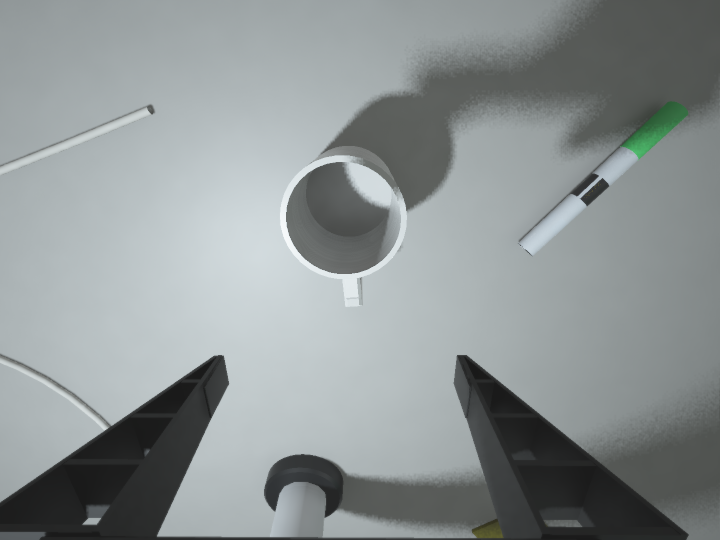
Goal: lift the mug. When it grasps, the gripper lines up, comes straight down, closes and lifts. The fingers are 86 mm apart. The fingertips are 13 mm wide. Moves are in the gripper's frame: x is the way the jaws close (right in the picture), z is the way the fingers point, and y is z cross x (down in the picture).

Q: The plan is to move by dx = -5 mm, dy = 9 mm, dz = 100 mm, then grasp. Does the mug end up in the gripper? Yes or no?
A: No

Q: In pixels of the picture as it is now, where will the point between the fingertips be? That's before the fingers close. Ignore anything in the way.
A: [342, 280]
